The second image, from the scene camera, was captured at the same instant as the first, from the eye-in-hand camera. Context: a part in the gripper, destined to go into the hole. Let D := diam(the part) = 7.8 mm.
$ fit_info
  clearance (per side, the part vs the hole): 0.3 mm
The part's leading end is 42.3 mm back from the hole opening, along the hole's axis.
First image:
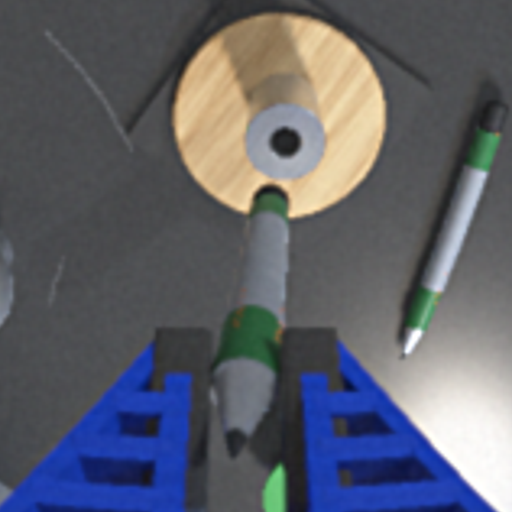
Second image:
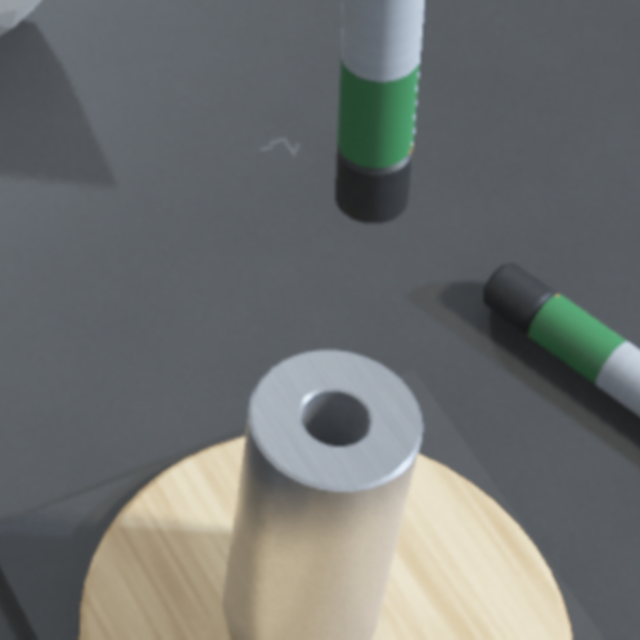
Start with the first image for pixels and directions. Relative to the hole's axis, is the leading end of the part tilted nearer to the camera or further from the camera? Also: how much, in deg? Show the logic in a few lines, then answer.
Leading end at [270, 200]
50 mm back along its center line: [258, 288]
If it were straight, that would be at [267, 312]
The difference has a component of 23.1 px nearer to the camera
At about 5.86 px/mm, that's 23.1 / 5.86 = 3.9 mm
Its rear end leans asin(3.9 / 50) = 4° that way, so its leading end points further from the camera
So: 4 degrees further

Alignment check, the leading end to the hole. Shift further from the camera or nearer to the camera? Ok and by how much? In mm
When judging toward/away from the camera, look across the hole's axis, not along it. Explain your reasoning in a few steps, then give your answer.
The first image: leading end at [270, 200], hole at [285, 142]
The second image: leading end at [371, 202], hole at [335, 417]
Let g be the gap along the axis, d the offset away from the first image's camera, and s the offset to the right in the first image
s ≈ -3.3 mm
In the first image it looks 11.9 mm out along the axis: 0.27 g + 0.96 d + 0.03 s = 11.9
In the second image it looks 22.9 mm out along the axis: 0.6 g - 0.21 d + 0.77 s = 22.9
Solving: g = 42.6 mm, d = 0.5 mm
So: 0.5 mm nearer

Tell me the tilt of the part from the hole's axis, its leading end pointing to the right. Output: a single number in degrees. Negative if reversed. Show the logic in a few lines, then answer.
Leading end at [270, 200]
50 mm back along its center line: [258, 288]
If it were straight, that would be at [267, 312]
The difference has a component of 9.0 px to the left
At about 6.8 px/mm, that's 9.0 / 6.8 = 1.3 mm
Its rear end leans asin(1.3 / 50) = 1° that way, so its leading end points to the right
So: 1
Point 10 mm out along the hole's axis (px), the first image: [285, 153]
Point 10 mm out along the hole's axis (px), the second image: [345, 366]
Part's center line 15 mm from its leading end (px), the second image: [377, 103]
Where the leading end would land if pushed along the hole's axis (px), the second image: [327, 437]
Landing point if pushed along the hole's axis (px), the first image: [272, 144]
